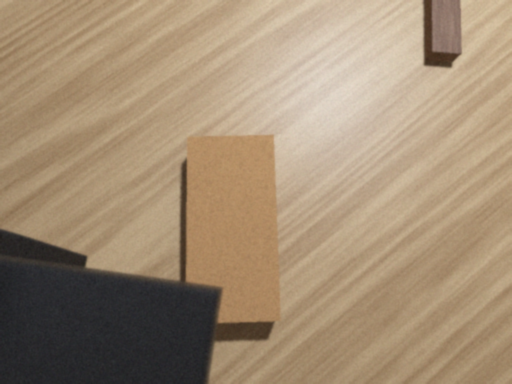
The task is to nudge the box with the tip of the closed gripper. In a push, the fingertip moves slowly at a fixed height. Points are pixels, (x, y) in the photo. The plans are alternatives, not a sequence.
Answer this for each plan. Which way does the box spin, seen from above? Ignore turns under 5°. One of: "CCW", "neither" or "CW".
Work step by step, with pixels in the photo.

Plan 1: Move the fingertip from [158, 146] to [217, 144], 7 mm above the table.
Center of mass: [233, 226]
Looking along the push, its line passes 71 mm left of the center of mass.
Pushing on the left turns it clockwise.
Answer: CW

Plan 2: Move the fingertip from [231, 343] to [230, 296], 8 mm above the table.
Center of mass: [233, 226]
Looking along the push, its line passes 3 mm left of the center of mass.
That leaves almost no lever to turn it.
Answer: neither
